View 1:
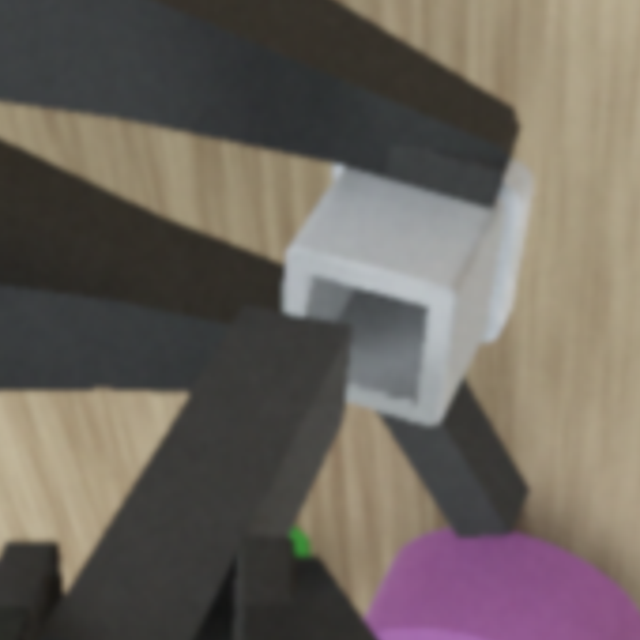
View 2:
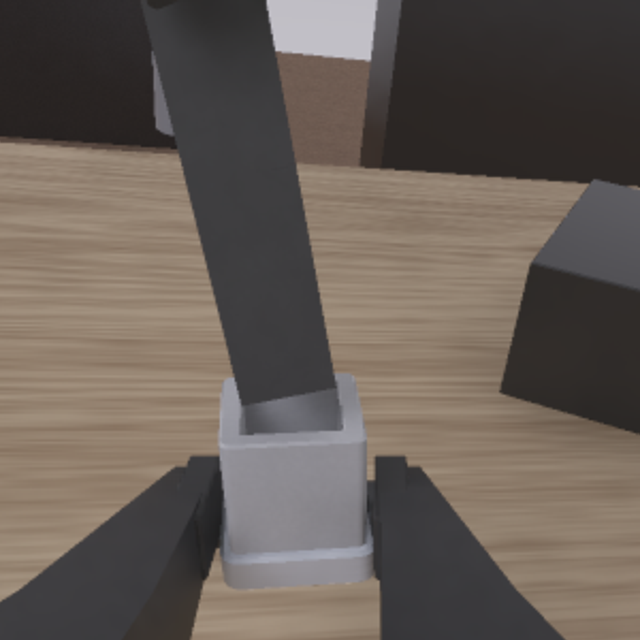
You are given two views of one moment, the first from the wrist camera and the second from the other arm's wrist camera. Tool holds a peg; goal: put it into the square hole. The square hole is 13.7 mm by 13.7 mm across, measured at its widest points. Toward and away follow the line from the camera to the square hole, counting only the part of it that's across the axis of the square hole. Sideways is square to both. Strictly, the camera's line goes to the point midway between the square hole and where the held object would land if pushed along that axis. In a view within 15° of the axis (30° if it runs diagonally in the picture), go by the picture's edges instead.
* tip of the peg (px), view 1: [295, 363]
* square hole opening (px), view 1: [363, 341]
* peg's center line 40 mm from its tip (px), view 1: [174, 587]
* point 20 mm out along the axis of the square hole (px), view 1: [296, 455]
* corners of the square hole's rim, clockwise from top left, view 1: [309, 275], [428, 307], [416, 404], [304, 371]
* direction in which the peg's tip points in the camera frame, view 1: [0.30, -0.64, 0.71]
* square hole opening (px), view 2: [290, 406]
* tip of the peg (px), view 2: [286, 379]
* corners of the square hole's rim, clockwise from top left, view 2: [241, 385], [335, 381], [343, 429], [241, 434]
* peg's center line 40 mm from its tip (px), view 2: [211, 29]
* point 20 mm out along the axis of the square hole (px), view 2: [283, 267]
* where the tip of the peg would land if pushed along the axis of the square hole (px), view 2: [289, 426]
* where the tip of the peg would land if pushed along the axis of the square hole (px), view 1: [319, 325]
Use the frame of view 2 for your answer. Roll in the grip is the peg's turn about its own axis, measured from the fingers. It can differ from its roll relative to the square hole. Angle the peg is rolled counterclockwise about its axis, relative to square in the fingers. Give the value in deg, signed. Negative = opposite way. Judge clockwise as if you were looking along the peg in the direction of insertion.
-3
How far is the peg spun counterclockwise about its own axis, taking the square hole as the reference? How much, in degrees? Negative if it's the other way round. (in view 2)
2
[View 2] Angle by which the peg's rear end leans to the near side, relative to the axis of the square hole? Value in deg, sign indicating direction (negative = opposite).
-6
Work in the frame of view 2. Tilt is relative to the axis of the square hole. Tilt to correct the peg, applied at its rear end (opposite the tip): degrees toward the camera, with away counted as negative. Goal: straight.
6°
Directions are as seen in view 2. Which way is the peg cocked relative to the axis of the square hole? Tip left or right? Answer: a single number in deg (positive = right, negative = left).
8
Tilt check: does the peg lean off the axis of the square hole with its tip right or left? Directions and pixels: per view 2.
right
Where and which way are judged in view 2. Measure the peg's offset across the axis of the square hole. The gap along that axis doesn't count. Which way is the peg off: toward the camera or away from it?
Toward the camera, 5.4 mm.
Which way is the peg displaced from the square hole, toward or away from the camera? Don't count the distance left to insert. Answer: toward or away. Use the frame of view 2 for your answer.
toward
